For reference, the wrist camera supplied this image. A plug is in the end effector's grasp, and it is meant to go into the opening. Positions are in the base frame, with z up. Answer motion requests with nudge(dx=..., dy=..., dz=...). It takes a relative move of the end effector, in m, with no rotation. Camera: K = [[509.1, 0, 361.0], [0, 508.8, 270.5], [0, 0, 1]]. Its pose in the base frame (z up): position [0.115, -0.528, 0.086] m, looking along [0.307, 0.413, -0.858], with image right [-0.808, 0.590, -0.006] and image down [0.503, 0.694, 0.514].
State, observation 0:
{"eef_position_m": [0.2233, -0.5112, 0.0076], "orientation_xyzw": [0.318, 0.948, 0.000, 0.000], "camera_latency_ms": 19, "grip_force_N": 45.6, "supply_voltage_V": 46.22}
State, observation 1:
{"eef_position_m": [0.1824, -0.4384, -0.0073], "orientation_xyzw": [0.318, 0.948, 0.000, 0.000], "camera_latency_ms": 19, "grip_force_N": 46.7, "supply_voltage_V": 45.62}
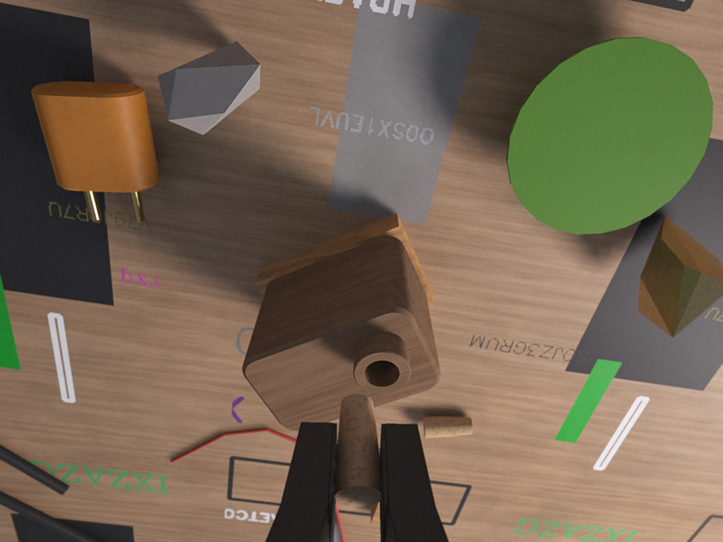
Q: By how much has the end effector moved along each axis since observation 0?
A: [-0.0409, 0.0728, -0.0149]

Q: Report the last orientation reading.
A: [0.318, 0.948, 0.000, 0.000]

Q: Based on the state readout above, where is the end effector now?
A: [0.1824, -0.4384, -0.0073]

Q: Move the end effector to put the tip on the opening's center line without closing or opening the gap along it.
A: nudge(dx=0.0003, dy=0.0144, dz=0.0000)
